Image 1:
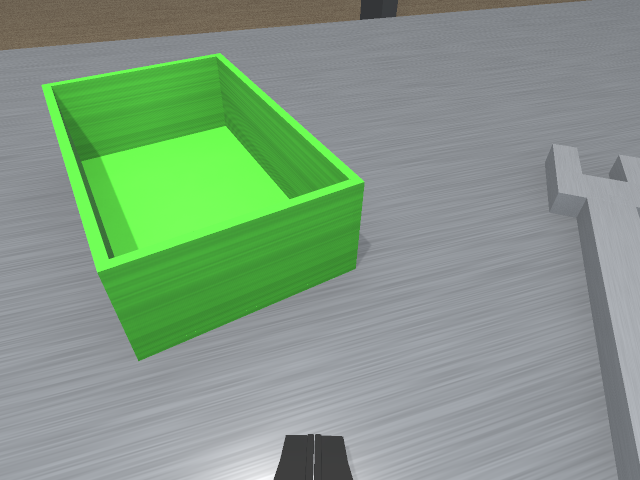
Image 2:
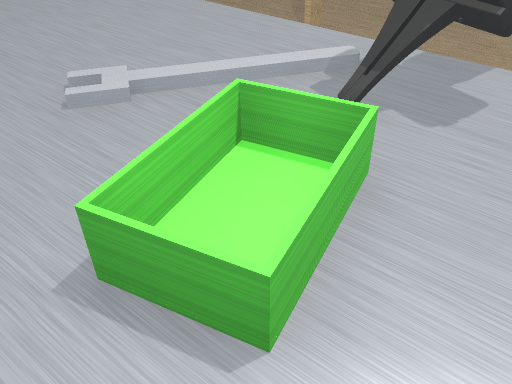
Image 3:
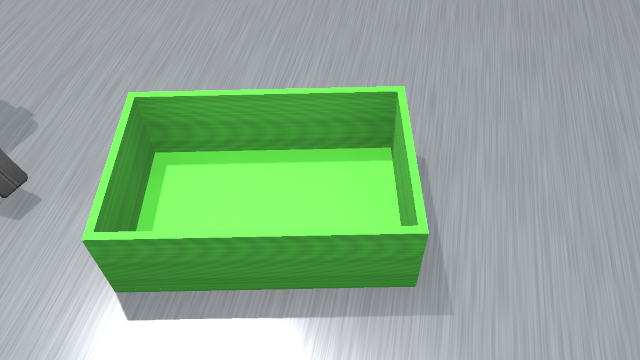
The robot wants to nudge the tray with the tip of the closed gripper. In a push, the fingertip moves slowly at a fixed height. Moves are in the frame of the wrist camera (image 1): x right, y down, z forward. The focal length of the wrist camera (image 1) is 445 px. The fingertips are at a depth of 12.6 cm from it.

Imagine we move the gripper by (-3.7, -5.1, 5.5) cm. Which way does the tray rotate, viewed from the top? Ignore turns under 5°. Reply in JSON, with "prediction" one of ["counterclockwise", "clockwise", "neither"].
{"prediction": "neither"}

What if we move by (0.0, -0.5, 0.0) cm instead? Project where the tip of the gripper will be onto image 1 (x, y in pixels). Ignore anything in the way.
(314, 426)
